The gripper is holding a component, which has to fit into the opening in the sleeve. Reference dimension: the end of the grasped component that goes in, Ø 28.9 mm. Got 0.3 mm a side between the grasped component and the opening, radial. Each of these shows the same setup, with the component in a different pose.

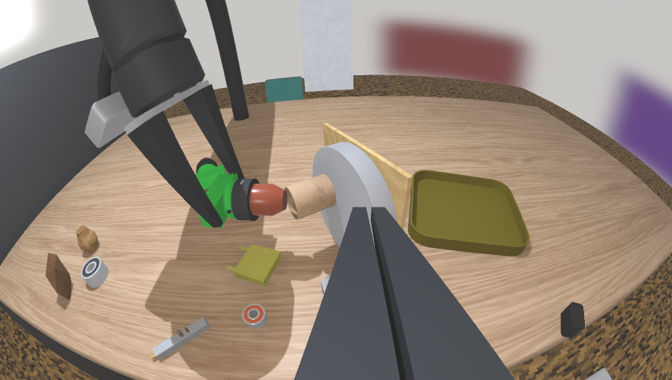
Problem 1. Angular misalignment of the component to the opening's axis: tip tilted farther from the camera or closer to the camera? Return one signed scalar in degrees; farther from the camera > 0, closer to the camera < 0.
-26

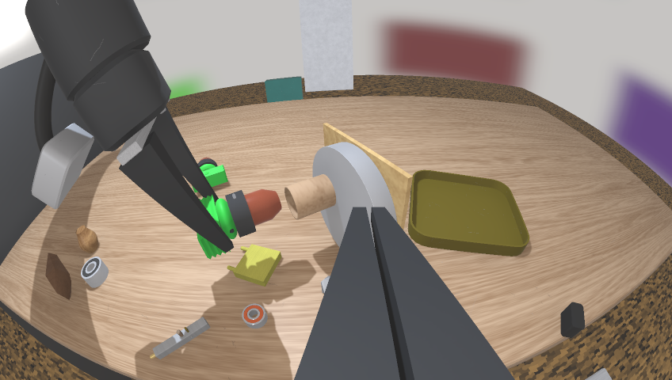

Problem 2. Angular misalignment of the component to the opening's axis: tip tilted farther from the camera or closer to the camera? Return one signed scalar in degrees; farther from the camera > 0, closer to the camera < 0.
0
